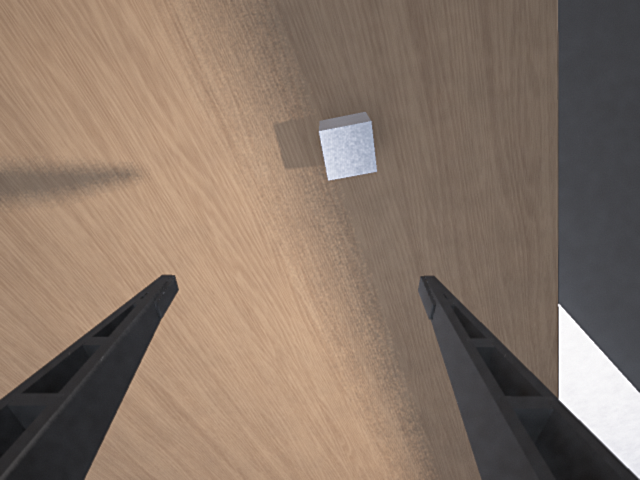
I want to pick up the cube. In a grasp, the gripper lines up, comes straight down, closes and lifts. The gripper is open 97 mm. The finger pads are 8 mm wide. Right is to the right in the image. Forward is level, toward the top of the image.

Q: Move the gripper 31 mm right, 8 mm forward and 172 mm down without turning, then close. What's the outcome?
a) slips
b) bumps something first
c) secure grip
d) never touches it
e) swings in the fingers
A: c
